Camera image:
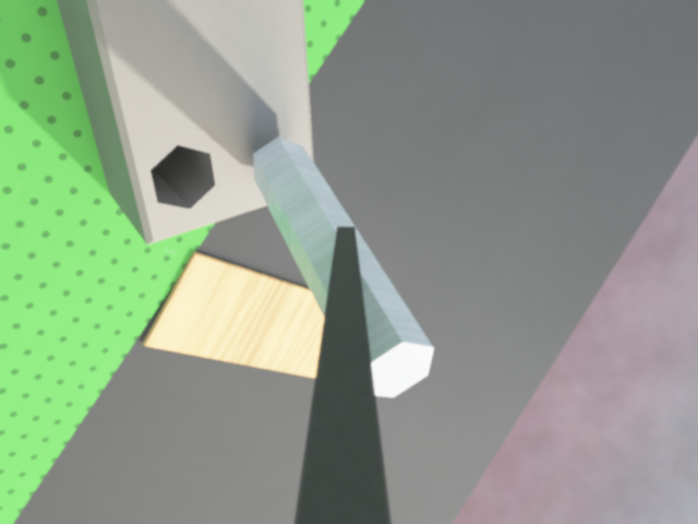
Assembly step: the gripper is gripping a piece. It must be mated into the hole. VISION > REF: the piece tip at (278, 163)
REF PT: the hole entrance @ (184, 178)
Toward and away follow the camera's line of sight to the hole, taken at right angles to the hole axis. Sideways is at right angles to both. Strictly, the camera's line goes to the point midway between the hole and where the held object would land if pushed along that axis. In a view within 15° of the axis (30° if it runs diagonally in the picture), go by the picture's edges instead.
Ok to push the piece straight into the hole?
Not yet. Tilt the piece's back end 14° up in the image, pivoting on its tip. Move the piece 21.2 mm down in the image and 16.8 mm closer to the camera. Then push it straight in.
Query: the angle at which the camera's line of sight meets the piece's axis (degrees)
36°
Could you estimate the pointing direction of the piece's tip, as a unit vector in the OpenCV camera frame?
[-0.37, -0.62, 0.69]
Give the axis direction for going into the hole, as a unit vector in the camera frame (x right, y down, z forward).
[-0.55, -0.47, 0.69]
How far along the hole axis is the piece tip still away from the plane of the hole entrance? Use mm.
5.8 mm
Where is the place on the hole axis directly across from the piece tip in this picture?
(191, 186)
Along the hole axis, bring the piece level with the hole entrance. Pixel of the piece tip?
(269, 156)
